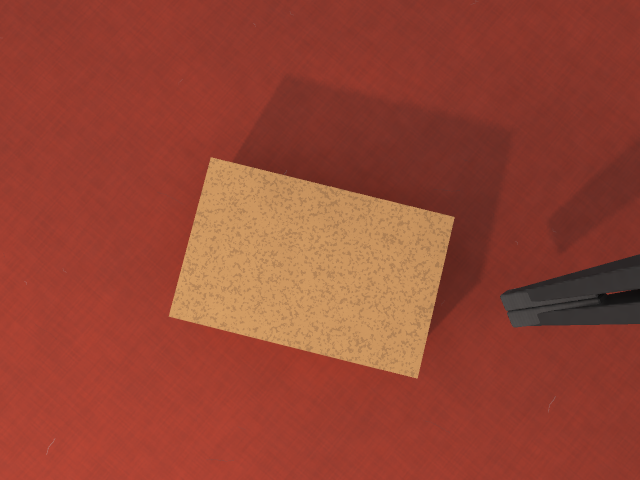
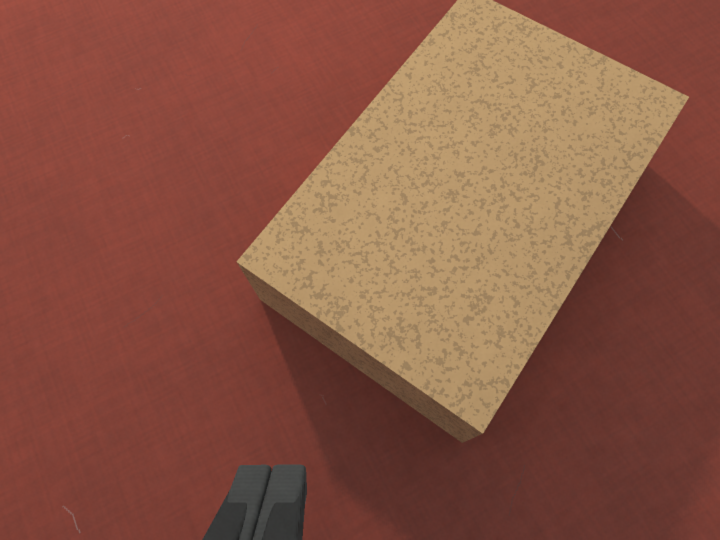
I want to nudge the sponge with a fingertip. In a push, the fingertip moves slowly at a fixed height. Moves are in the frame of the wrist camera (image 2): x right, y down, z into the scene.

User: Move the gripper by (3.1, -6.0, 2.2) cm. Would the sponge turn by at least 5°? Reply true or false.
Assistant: true
